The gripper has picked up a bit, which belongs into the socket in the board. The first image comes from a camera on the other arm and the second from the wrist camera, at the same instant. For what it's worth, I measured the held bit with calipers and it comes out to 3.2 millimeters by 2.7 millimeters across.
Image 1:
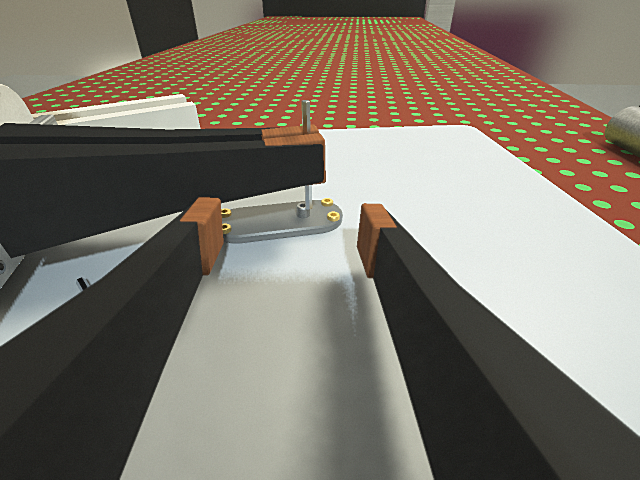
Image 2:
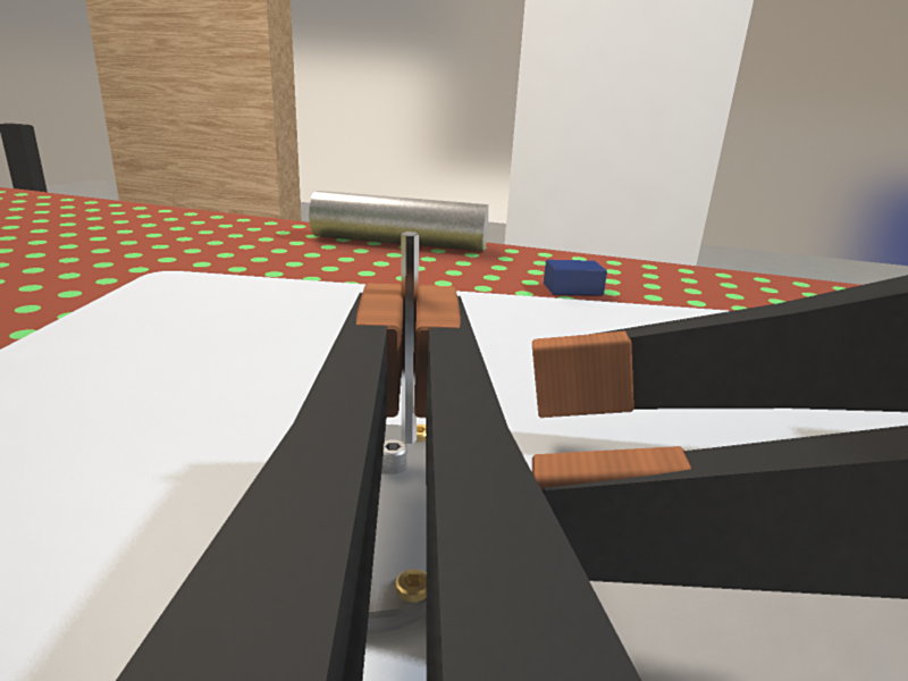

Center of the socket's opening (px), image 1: [303, 205]
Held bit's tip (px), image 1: [308, 208]
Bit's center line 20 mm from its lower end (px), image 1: [307, 164]
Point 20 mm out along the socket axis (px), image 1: [301, 162]
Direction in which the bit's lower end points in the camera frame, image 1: [0.01, 0.82, 0.58]
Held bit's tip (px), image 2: [408, 440]
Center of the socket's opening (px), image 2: [392, 446]
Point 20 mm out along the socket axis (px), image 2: [394, 358]
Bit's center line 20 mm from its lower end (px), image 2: [409, 354]
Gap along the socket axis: 0.2 mm
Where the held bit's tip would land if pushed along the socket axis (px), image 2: [408, 441]
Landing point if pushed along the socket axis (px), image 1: [308, 208]
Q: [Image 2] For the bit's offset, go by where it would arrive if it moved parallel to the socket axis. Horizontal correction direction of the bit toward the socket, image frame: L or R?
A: L
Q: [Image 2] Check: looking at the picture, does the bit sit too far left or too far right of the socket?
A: Too far right
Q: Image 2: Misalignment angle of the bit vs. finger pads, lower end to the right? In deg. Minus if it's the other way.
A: 1
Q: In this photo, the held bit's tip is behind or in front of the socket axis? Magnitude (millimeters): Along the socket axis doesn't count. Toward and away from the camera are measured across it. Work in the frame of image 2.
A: 1.9 mm behind
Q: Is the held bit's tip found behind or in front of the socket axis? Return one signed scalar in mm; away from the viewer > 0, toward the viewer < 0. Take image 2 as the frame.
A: 1.9
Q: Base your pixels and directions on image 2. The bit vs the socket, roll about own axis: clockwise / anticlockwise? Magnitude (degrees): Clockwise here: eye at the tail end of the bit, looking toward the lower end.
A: Can't tell exactly from this view: somewhere between 12° clockwise and 20° anticlockwise. A closer look or another angle would help.
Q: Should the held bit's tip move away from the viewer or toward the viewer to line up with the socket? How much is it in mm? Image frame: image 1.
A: 2.9 mm away
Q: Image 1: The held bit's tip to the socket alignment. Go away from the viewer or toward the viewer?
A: Away
